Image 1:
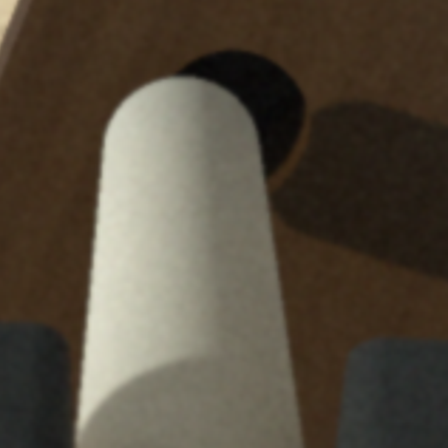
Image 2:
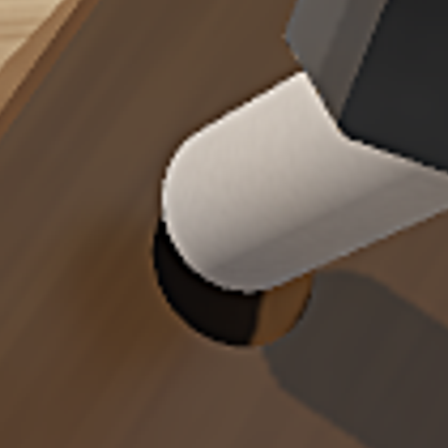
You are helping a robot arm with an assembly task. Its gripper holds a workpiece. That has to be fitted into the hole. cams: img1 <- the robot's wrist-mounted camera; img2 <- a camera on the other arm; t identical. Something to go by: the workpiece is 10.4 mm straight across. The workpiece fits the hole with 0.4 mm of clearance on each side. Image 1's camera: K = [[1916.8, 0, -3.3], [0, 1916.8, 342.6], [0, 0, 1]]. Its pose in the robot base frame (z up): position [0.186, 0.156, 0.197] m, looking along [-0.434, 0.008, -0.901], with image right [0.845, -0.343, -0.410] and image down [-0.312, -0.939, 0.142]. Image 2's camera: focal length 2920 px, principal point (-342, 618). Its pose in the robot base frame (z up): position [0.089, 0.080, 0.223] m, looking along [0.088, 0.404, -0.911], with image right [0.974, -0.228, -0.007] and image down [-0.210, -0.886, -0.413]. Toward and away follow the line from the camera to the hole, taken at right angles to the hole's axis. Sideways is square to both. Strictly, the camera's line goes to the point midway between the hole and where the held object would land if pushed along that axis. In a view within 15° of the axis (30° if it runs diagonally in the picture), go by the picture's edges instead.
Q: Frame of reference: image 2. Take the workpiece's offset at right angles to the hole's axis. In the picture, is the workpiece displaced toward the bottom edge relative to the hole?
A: No

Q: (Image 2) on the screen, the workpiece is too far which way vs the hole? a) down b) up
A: b

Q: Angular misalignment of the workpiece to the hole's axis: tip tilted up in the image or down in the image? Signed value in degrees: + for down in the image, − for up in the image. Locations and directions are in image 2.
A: -6.0

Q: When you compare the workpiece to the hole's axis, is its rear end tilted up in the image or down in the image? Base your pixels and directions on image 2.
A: Down

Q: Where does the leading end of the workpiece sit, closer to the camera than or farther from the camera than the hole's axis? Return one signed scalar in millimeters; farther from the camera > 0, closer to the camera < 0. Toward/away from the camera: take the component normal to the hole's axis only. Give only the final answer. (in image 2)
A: -2.3

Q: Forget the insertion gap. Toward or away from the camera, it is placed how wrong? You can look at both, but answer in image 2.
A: Too much toward the camera
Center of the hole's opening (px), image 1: (231, 128)
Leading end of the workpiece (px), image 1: (181, 152)
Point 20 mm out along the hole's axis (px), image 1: (230, 186)
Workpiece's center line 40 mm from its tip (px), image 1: (187, 407)
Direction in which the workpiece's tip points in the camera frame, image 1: [0.08, -0.40, 0.91]
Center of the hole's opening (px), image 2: (233, 263)
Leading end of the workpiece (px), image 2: (241, 206)
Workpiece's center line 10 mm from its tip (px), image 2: (322, 164)
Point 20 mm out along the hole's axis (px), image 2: (392, 142)
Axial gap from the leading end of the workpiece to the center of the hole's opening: 7.9 mm
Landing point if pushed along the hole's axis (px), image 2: (184, 252)
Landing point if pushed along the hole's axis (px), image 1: (183, 131)

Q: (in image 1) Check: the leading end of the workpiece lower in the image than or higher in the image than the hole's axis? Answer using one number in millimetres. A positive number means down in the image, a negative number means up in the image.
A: 0.3

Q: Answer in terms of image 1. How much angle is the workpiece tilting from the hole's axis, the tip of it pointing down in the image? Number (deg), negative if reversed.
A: -7.0

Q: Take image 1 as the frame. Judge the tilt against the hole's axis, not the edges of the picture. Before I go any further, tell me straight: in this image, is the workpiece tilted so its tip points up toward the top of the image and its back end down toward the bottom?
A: Yes
